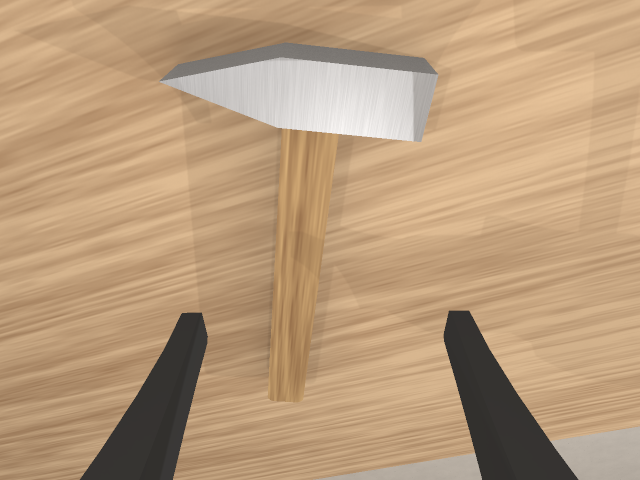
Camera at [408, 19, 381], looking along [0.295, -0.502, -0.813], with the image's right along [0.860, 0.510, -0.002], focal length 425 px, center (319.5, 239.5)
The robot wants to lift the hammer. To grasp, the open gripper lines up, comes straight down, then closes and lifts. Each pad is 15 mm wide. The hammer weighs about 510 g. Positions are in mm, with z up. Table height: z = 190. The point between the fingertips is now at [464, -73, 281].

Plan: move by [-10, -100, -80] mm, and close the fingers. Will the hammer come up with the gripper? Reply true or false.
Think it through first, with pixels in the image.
Open fingertips: [157, 319] and [292, 317]
Their height above the table: 11 mm
Way in: a finger hits the hammer at [291, 322].
Answer: false

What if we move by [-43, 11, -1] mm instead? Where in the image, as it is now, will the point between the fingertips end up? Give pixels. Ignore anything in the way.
[220, 248]

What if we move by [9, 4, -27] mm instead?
[350, 274]
